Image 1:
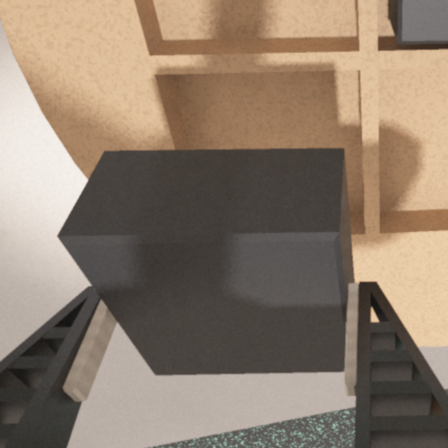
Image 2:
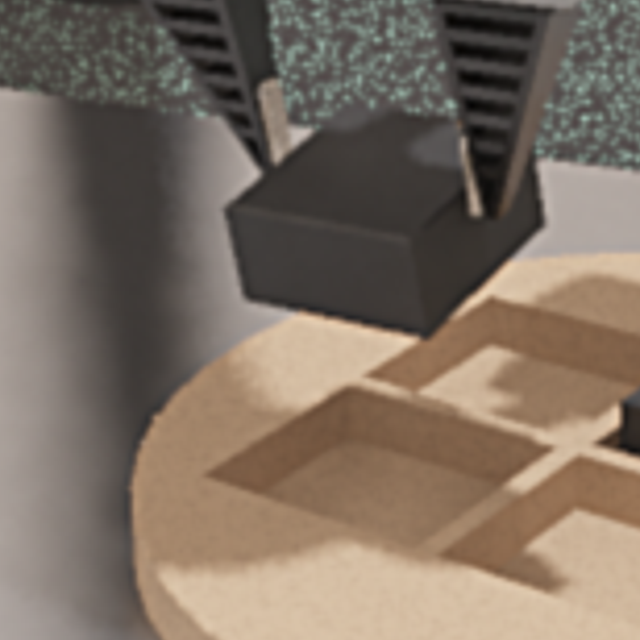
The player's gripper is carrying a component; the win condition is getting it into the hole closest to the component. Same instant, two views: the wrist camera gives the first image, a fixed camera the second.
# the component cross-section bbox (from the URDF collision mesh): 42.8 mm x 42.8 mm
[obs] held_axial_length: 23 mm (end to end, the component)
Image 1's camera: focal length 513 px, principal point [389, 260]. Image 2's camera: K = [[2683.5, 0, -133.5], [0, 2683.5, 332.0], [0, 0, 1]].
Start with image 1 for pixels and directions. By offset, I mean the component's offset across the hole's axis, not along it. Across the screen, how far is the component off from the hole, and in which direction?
1.8 mm to the left
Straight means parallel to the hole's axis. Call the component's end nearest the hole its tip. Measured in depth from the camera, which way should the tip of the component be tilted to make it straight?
Away from the camera
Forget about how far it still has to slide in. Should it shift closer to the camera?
No
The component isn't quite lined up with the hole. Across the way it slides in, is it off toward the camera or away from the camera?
toward
